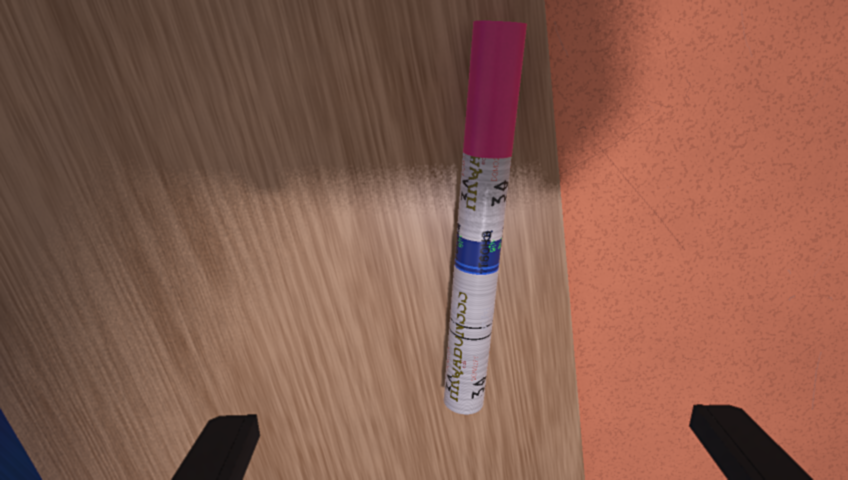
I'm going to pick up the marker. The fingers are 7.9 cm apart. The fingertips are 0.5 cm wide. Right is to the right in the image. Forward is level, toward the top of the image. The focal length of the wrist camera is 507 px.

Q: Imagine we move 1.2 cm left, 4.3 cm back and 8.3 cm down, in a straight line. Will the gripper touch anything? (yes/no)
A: no

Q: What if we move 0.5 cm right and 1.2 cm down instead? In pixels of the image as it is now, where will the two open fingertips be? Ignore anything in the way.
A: (298, 383) and (682, 374)

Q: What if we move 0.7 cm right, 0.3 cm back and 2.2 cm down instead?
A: (318, 365) and (668, 358)

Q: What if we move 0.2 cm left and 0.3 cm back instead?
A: (249, 435) and (675, 425)

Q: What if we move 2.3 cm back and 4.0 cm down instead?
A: (310, 391) and (600, 385)
